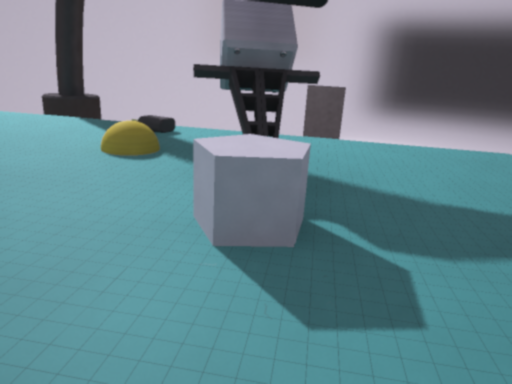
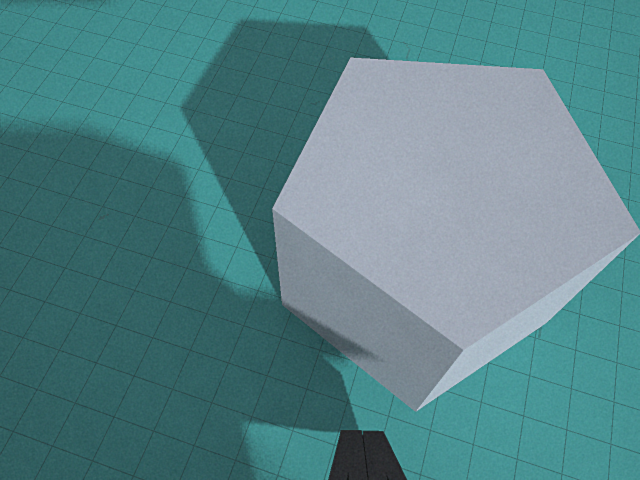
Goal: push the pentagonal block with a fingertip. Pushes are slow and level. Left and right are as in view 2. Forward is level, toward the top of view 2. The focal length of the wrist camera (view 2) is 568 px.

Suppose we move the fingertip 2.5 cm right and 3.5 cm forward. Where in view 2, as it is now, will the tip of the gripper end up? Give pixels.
(464, 285)

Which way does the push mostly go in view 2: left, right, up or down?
up

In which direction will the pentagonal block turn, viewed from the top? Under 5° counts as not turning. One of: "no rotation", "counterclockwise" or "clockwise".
counterclockwise

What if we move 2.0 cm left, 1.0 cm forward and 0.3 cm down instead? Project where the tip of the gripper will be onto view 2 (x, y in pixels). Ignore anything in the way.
(264, 397)

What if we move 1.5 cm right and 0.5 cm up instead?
(441, 443)
